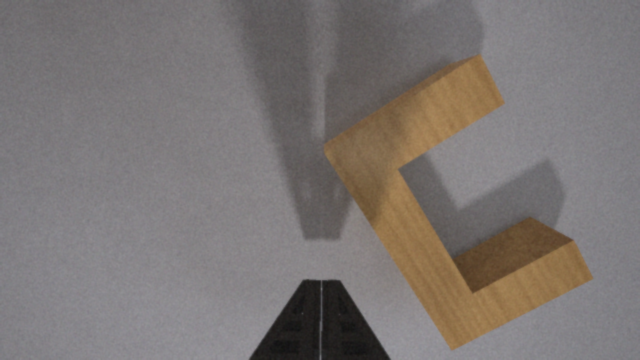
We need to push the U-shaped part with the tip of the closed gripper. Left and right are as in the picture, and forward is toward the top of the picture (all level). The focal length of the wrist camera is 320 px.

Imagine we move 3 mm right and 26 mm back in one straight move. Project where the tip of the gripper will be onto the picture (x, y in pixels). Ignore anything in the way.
(329, 345)

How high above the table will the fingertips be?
15 mm

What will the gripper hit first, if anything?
Nothing
